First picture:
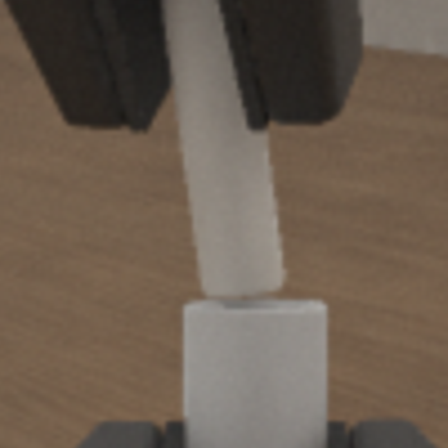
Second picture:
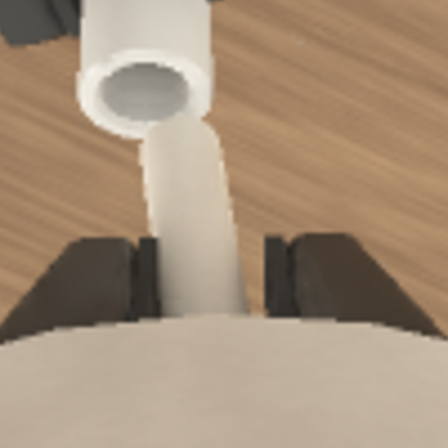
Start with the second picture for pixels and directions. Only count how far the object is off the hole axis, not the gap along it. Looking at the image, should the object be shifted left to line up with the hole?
Yes
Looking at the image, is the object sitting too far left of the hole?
No
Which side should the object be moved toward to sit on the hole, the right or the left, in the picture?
left
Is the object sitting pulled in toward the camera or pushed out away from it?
Pushed out away from the camera, 6 mm.
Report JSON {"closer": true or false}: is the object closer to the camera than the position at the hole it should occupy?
{"closer": false}
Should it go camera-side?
Yes.
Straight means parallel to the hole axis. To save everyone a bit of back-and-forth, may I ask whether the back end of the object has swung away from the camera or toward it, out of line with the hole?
Toward
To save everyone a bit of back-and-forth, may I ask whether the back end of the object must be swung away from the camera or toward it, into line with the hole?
Away
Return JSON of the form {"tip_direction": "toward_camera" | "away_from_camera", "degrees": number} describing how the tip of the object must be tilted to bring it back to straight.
{"tip_direction": "toward_camera", "degrees": 5}
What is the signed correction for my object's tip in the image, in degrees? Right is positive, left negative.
6°
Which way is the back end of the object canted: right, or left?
It's canted right.
